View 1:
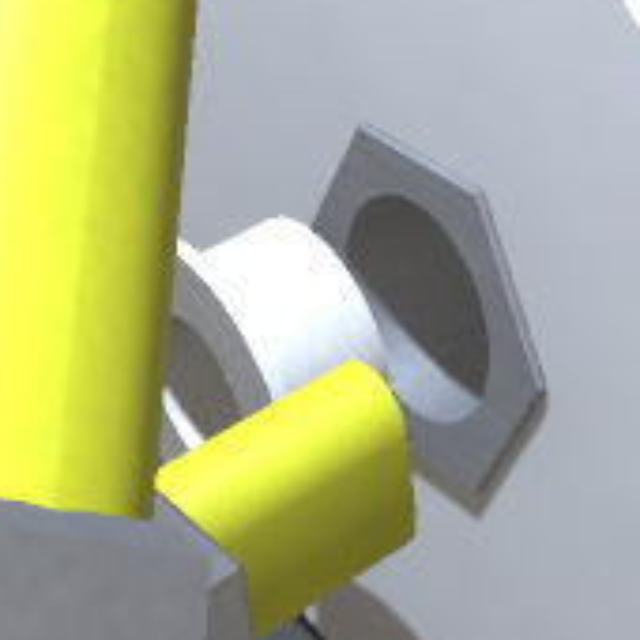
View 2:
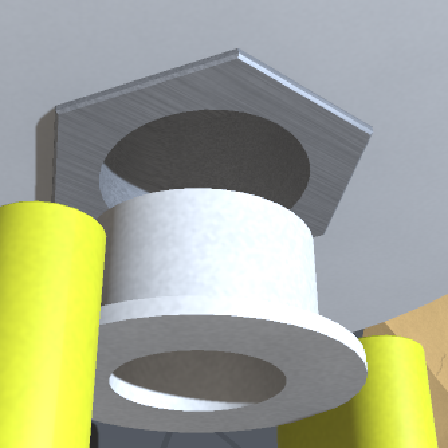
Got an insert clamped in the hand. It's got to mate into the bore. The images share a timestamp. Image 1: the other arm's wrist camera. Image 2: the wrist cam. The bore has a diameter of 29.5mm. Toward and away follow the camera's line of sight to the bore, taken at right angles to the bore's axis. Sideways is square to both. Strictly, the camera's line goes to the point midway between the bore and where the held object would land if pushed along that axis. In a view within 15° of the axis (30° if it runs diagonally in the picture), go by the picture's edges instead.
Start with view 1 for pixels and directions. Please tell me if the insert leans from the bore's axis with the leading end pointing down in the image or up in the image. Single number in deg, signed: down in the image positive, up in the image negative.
-5
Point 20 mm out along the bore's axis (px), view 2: (216, 306)
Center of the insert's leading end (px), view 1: (318, 327)
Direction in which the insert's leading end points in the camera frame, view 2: [-0.01, -0.84, 0.54]
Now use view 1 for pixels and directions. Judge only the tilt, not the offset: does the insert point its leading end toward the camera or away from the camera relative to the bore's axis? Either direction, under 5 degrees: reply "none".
none
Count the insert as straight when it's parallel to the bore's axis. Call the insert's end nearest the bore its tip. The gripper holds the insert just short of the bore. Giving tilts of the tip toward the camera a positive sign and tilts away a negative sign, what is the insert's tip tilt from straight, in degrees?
+4°
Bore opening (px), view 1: (414, 308)
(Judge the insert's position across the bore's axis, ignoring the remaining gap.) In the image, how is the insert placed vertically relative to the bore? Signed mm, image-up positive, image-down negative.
+2.5 mm
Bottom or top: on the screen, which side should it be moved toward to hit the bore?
bottom
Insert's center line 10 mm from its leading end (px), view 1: (250, 364)
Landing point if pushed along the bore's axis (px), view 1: (401, 292)
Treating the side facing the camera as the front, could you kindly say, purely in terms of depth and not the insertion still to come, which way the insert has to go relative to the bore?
Toward the front
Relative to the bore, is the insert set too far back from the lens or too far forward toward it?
Too far back from the lens, 1.7 mm.
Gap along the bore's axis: 12.9 mm
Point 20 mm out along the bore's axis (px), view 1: (283, 365)
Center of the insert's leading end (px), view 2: (199, 249)
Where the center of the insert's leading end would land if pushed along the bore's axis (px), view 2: (194, 170)
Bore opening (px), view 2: (205, 181)
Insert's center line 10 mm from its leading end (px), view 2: (198, 321)
